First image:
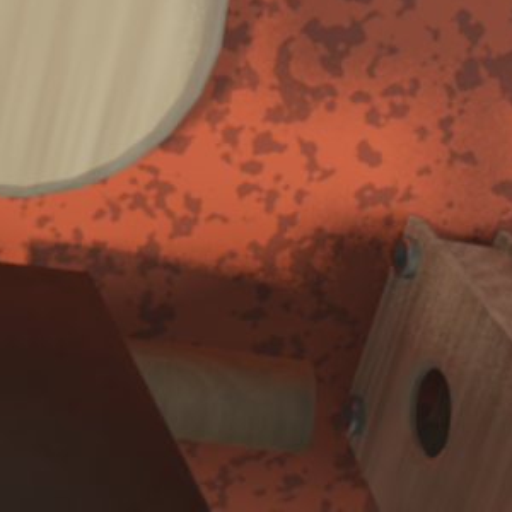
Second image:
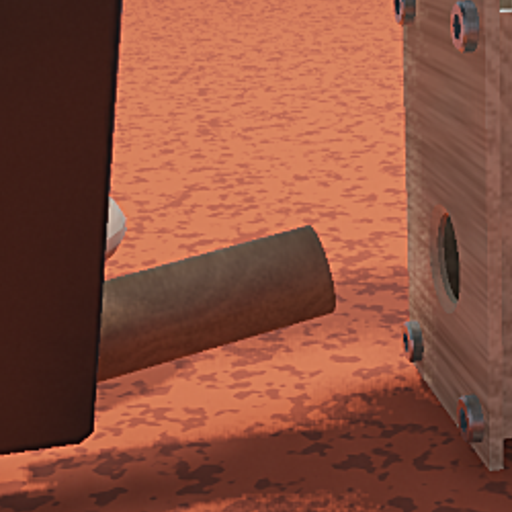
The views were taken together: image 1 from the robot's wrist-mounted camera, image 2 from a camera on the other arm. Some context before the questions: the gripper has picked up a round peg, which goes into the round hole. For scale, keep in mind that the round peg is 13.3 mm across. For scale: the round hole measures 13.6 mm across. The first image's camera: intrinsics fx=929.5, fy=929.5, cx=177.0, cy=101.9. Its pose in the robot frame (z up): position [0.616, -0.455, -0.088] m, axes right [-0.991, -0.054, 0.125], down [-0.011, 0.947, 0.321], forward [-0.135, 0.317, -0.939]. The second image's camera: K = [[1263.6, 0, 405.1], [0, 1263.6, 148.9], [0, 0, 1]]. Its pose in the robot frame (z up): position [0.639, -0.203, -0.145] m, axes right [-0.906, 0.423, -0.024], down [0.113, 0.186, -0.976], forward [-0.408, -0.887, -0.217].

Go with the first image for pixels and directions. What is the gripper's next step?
Tilt the round peg's rear end 10° closer to the camera, pivoting on its tip. Move the round peg 2 mm up in the image. Then slide it straight in.
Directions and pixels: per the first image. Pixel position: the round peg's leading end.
[306, 407]
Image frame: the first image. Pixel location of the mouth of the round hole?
[424, 411]
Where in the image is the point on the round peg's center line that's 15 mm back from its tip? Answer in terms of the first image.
[206, 394]
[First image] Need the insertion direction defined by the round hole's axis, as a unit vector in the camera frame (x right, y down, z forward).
[0.97, 0.18, 0.19]
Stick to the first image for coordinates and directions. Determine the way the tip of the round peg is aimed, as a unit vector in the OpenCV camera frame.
[0.99, 0.13, 0.02]
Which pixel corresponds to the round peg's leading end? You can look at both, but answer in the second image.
[319, 268]
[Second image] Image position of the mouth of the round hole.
[443, 258]
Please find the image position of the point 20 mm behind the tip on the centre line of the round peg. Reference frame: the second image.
[185, 307]
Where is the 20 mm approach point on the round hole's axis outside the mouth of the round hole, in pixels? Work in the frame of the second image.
[312, 272]
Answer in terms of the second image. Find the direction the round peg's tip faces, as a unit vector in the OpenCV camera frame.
[0.92, -0.24, 0.30]
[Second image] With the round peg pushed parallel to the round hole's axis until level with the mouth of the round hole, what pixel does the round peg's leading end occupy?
[446, 255]
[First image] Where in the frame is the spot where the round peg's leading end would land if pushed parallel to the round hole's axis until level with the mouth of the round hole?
[423, 421]
